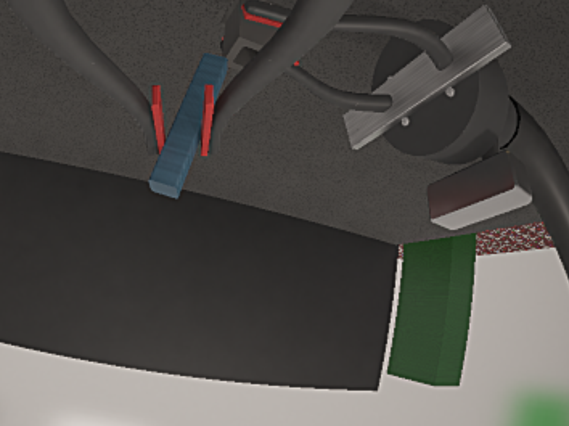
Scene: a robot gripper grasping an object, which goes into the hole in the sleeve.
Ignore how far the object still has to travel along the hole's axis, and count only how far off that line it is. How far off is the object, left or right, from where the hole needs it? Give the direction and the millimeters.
12.9 mm left
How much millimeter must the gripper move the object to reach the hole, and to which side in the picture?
12.9 mm to the right
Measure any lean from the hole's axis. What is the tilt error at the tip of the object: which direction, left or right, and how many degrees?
Right, 13°
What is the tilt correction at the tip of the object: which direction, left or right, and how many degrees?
Left, 13°
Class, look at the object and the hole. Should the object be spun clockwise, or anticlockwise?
clockwise
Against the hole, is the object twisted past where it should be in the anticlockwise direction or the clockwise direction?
anticlockwise
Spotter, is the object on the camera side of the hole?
No
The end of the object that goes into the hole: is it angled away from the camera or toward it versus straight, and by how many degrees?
Toward the camera, 2°
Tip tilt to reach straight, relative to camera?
2° away from the camera.
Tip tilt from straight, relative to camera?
2° toward the camera.
